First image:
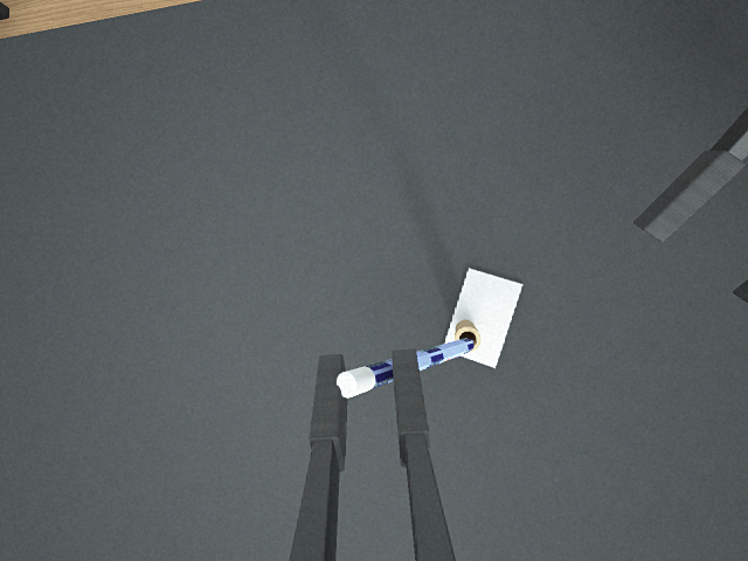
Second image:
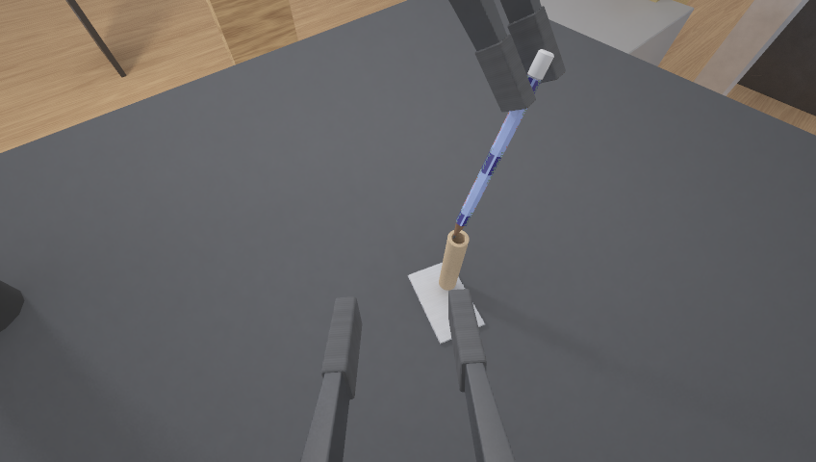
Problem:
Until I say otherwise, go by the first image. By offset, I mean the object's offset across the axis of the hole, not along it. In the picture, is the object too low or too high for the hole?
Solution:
It's too low in the picture.
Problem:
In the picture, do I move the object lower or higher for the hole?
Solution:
Move it higher in the picture.
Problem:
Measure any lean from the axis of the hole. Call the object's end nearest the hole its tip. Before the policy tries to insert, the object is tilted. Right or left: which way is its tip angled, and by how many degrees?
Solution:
Right, 21 degrees
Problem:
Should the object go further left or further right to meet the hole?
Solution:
left
